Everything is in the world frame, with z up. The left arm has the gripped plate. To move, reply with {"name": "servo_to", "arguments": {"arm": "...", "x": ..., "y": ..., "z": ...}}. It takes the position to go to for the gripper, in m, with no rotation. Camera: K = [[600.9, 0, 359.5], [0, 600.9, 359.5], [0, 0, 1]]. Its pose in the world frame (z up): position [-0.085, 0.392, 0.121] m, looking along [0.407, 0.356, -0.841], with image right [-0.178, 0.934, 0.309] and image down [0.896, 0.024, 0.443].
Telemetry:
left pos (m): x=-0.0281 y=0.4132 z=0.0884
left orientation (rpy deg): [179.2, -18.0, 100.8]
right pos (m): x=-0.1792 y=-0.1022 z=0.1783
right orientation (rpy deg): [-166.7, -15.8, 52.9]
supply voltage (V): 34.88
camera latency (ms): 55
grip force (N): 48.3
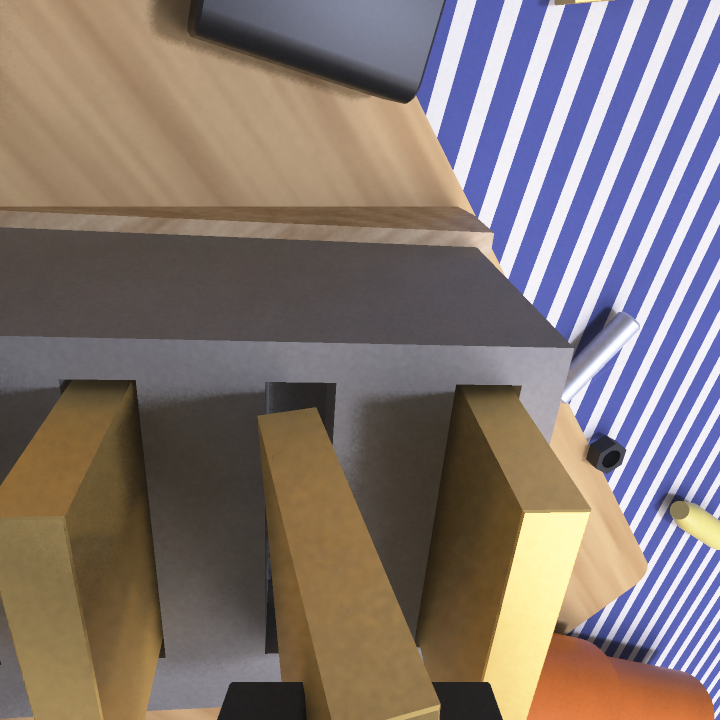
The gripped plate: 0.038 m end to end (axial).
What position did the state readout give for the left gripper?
x=-0.0281 y=0.4132 z=0.0884
